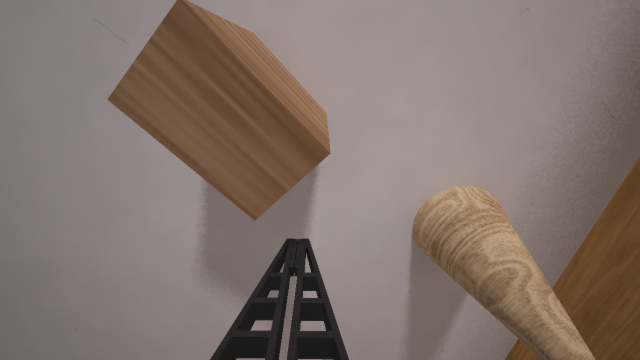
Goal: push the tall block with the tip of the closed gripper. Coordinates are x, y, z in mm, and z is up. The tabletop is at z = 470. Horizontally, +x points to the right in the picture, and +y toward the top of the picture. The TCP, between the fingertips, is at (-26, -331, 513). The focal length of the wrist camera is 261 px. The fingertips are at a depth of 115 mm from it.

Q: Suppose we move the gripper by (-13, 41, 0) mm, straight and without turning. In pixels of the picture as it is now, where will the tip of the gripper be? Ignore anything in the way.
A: (261, 154)

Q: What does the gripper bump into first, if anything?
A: The tall block
